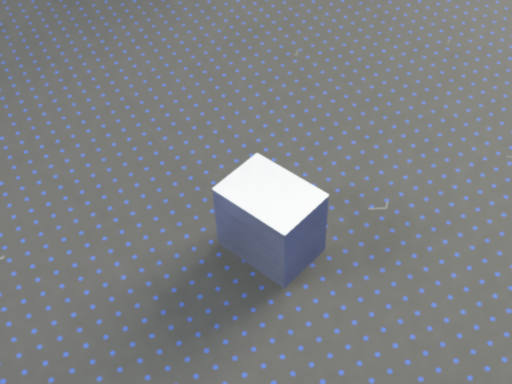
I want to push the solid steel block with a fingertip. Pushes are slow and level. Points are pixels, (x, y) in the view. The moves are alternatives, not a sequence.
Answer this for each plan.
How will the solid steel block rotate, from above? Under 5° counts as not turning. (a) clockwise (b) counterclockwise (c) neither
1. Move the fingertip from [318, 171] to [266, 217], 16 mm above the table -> b
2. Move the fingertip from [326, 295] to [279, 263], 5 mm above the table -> a
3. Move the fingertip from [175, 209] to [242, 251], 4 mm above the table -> b
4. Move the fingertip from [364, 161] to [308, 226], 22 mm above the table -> a
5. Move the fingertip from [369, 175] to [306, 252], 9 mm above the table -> a
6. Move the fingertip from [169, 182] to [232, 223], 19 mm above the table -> b
